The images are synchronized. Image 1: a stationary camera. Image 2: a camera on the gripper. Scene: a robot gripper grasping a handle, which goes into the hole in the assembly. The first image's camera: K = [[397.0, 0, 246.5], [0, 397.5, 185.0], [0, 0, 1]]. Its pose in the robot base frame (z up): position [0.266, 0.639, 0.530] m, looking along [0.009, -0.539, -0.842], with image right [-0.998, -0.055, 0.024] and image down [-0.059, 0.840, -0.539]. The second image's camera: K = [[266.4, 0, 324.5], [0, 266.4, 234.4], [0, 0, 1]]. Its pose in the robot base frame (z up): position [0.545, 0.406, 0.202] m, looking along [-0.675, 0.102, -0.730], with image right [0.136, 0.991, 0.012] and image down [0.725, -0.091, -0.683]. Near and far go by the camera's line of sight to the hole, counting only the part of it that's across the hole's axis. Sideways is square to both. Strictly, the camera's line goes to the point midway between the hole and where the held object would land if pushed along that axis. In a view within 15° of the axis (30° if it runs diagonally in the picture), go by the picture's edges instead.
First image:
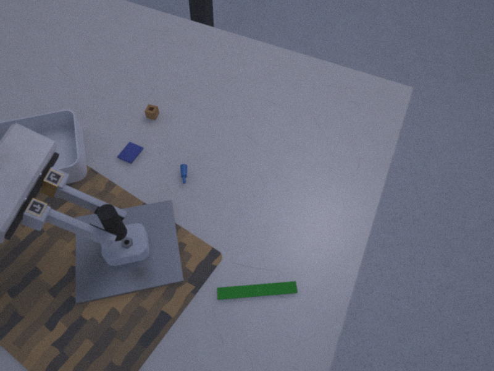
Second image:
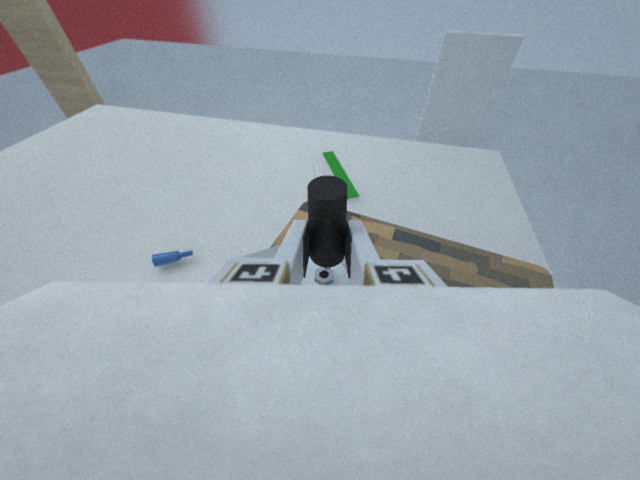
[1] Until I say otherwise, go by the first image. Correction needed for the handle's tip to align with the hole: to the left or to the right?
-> right

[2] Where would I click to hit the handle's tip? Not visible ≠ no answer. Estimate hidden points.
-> [120, 238]

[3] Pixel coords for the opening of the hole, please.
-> [126, 241]

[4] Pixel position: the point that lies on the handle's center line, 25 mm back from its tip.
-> [115, 229]

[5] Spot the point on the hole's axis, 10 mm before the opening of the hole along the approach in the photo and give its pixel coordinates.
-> [124, 238]

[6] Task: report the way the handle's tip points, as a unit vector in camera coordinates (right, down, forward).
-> [-0.02, 0.55, 0.83]

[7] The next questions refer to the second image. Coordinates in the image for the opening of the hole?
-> [324, 274]

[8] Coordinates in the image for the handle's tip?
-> [327, 266]

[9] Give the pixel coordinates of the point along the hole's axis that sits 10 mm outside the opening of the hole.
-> [324, 266]

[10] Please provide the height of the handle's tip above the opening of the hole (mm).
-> 14.6

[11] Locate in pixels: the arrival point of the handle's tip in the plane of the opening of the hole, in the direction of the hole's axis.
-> [326, 278]

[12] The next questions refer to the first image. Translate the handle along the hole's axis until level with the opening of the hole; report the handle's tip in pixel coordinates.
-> [123, 242]

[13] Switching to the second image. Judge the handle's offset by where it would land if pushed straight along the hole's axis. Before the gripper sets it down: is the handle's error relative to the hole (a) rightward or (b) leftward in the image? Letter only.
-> a
